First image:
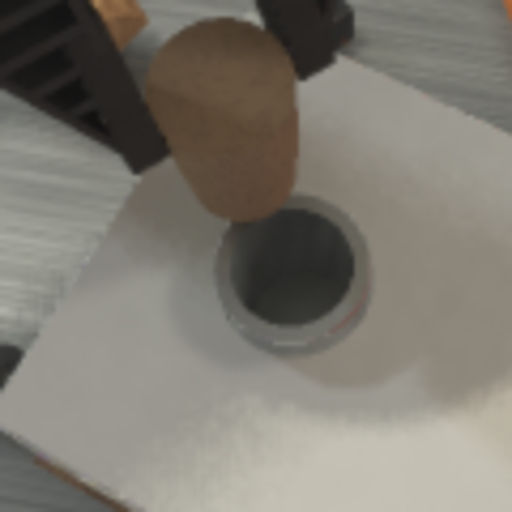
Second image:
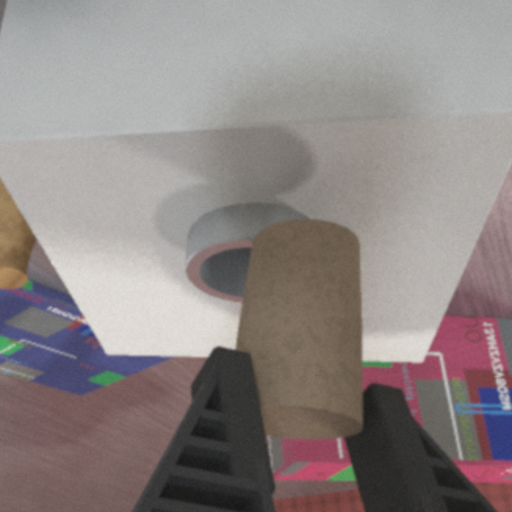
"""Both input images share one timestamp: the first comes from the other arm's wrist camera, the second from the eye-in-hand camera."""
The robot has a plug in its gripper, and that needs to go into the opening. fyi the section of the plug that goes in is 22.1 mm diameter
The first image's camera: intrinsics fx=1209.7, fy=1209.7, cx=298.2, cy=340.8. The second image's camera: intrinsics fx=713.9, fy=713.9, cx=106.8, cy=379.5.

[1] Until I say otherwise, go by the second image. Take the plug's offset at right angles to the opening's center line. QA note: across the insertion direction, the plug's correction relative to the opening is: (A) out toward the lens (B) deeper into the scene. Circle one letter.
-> B
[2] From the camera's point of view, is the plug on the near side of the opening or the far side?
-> The near side.
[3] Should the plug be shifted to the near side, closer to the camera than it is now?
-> No
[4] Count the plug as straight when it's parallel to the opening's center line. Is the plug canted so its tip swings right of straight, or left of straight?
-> Right
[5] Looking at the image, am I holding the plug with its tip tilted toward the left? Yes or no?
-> No
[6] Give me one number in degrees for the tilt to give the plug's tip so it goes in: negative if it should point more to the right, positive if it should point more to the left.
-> +2°
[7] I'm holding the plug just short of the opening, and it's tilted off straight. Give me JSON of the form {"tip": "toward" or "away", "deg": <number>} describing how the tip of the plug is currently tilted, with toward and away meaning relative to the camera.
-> {"tip": "toward", "deg": 3}
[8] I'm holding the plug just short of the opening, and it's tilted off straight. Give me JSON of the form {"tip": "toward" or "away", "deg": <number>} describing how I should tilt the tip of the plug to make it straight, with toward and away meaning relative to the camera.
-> {"tip": "away", "deg": 3}
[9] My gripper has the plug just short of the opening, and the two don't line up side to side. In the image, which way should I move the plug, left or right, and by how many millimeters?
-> Left, 10 mm
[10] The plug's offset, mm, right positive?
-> 10 mm
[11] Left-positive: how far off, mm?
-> -10 mm
